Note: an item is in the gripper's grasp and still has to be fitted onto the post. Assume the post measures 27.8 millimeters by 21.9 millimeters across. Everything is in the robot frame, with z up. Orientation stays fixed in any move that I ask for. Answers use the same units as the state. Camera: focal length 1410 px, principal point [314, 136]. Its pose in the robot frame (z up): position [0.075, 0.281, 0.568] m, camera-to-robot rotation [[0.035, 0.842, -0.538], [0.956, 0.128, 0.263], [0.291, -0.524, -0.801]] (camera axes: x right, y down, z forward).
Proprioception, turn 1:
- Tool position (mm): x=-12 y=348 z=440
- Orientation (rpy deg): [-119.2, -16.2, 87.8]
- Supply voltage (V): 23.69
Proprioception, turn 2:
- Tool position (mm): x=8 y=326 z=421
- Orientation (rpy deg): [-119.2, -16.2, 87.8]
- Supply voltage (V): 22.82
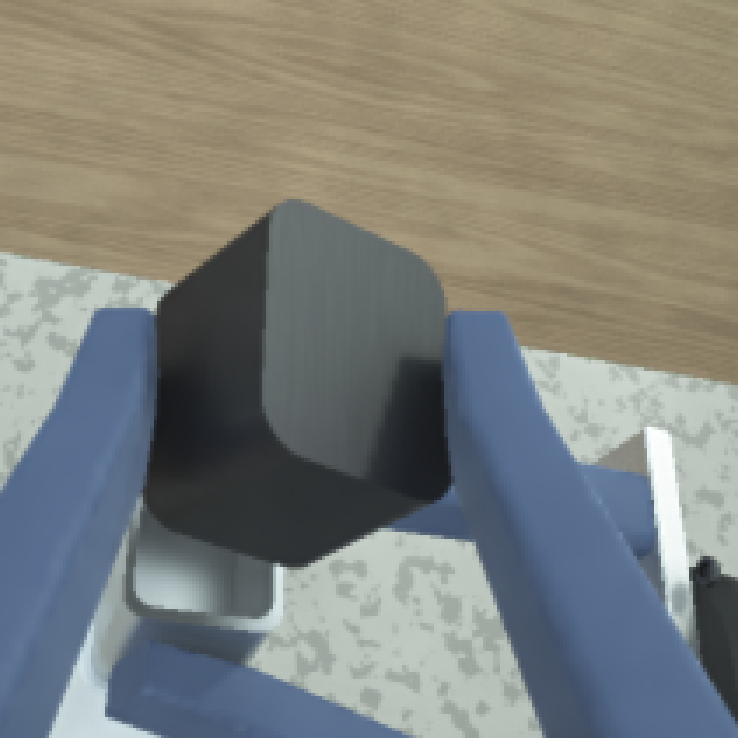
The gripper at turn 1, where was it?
x=-12 y=348 z=440

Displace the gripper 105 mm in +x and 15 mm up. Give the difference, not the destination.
x=105 y=0 z=15

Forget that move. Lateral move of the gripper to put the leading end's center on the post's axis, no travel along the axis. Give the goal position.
x=8 y=329 z=421
